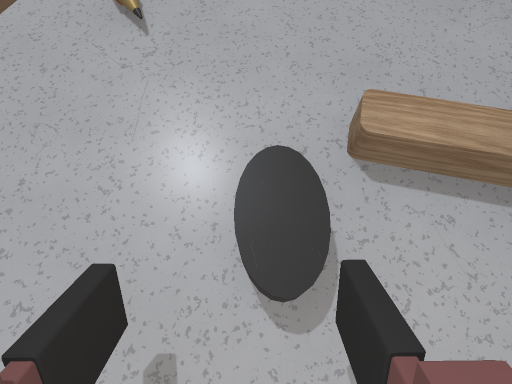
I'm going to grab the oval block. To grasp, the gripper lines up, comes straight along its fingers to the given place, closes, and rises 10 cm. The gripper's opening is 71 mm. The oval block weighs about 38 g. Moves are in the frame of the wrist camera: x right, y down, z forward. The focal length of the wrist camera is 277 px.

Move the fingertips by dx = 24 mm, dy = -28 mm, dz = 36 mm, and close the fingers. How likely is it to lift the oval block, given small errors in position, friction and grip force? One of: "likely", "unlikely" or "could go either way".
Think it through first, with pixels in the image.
Open fingertips: [212, 205] and [366, 202]
Their height above the table: 12 mm
Way in: clear.
The fingers overlap it by 21 mm from their tips.
Width at the pads: 40 mm
Once gripped, the pads press on it head-on.
Weight: about 38 g
Center of mass: [280, 219]
The pads can hold that.
Answer: likely

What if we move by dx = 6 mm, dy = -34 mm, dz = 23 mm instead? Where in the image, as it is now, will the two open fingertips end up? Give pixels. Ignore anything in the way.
[162, 192] and [335, 189]

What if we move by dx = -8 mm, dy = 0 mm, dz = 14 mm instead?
[118, 281] and [304, 278]

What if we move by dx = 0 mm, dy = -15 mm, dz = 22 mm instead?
[146, 240] and [320, 237]

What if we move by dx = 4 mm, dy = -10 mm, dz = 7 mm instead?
[142, 260] and [341, 256]

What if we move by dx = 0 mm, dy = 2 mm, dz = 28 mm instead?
[153, 275] and [318, 272]

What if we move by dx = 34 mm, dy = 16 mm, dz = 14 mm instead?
[230, 323] and [417, 320]

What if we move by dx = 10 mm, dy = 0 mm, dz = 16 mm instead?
[168, 280] and [351, 277]
